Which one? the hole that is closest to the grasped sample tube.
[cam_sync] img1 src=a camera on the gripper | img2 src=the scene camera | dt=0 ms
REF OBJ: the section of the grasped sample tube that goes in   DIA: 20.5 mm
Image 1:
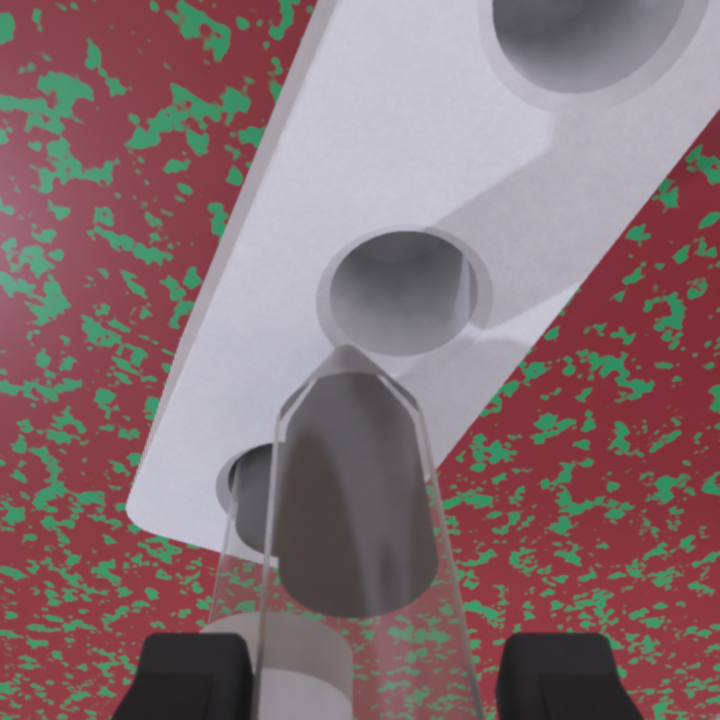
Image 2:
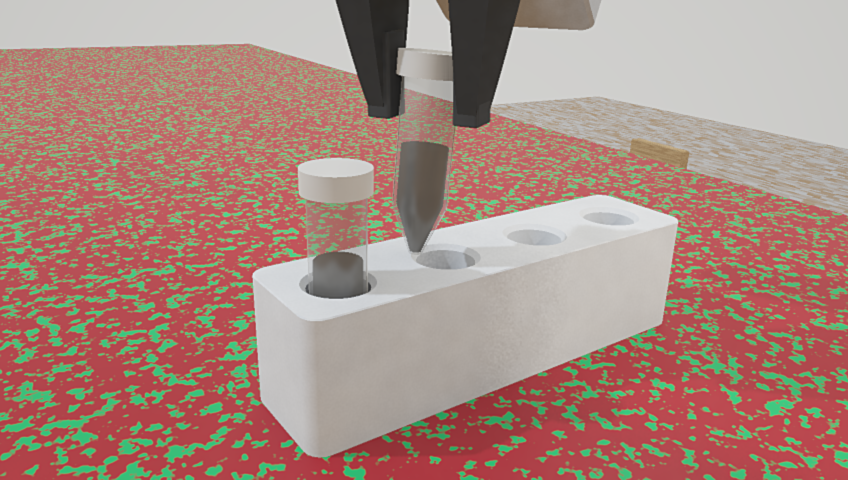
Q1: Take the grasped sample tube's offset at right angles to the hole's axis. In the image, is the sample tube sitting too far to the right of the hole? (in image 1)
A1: No

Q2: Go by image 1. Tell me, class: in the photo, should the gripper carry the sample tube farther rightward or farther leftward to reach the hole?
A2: It should carry it farther rightward.

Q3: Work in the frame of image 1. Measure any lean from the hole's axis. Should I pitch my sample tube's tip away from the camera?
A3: No.

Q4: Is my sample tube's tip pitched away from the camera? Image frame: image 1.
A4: Yes.

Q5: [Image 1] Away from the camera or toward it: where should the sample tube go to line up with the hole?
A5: Toward it

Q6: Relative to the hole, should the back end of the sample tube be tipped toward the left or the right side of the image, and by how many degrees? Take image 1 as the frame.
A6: Toward the left side, 3 degrees

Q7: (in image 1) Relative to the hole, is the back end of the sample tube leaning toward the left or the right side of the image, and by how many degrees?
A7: Toward the right side, 3 degrees

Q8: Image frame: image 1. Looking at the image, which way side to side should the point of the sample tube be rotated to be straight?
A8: Right
